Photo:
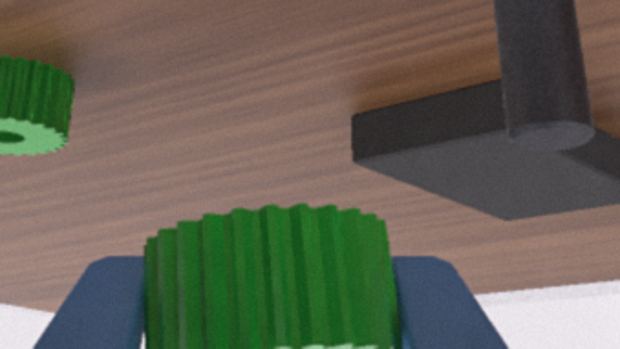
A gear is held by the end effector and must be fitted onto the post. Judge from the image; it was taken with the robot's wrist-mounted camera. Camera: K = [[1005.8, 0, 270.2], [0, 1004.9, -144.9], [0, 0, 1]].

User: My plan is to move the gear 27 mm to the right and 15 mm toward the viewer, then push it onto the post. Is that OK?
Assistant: No. Tilt the gear's tail end 6 degrees to the left, pivoting on its leading end. Then make that move, and guide it straight on.
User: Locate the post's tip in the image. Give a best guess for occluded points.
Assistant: (551, 139)
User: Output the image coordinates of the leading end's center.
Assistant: (266, 239)
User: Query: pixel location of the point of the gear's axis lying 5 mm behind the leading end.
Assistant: (270, 292)
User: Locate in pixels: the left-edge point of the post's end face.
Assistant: (513, 140)
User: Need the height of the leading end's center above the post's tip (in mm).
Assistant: 5
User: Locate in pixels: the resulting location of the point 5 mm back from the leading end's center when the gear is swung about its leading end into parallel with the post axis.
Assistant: (264, 293)
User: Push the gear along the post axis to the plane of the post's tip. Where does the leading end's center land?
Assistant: (267, 188)
